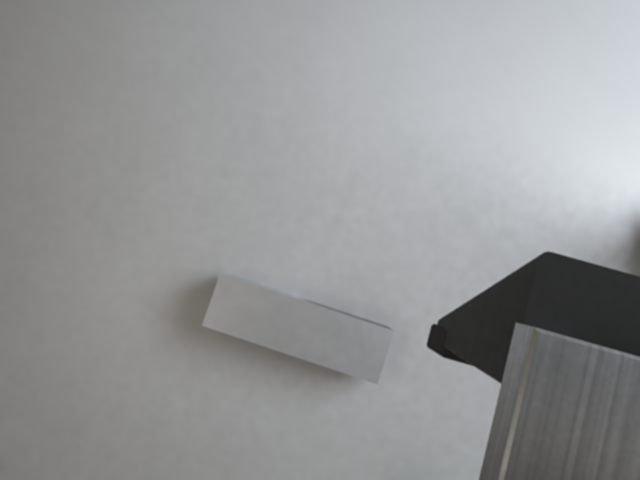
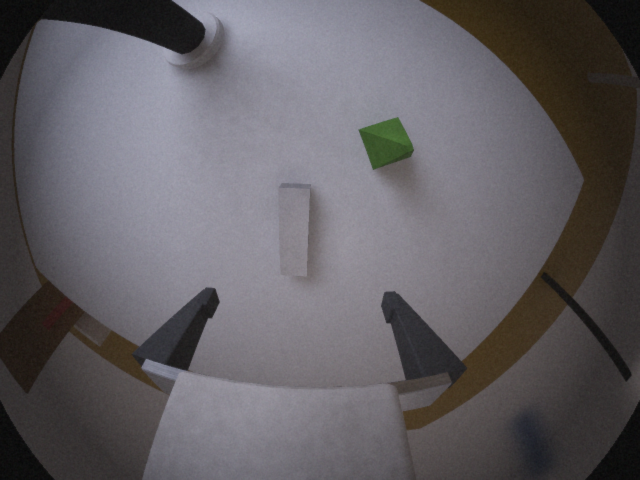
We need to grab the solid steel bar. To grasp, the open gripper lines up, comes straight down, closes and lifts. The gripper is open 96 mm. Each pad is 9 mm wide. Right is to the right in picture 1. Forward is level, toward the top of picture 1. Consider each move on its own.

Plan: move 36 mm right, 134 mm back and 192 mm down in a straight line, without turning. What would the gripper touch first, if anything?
The pyramid

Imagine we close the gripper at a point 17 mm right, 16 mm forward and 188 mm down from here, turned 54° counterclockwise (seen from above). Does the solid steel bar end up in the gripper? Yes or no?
No

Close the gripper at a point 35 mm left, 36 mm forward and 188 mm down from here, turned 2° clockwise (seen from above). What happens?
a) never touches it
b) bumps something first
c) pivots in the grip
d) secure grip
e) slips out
d
